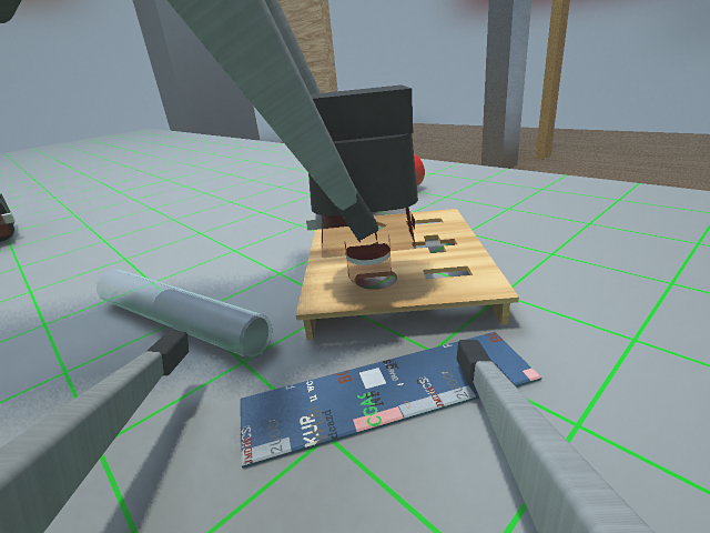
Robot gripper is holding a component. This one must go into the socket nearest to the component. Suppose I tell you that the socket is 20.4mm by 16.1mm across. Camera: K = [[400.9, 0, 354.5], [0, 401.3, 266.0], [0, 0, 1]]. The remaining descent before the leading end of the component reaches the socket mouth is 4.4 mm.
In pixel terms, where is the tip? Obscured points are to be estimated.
(370, 275)
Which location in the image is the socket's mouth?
(375, 278)
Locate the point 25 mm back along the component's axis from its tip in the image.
(365, 224)
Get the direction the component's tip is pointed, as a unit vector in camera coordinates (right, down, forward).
[0.09, 0.89, 0.45]
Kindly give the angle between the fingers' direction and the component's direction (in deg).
25.5
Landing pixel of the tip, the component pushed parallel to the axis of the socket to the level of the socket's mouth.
(370, 283)
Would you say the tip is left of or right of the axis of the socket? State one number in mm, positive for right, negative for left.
-2.6
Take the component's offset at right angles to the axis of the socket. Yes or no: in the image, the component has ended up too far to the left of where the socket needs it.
Yes
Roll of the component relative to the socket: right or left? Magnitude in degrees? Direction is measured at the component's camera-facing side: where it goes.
2.0 degrees right
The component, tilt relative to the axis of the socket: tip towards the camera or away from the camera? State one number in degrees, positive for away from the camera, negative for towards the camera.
0.0
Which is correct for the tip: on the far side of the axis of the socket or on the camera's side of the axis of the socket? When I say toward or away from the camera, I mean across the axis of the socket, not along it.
camera's side
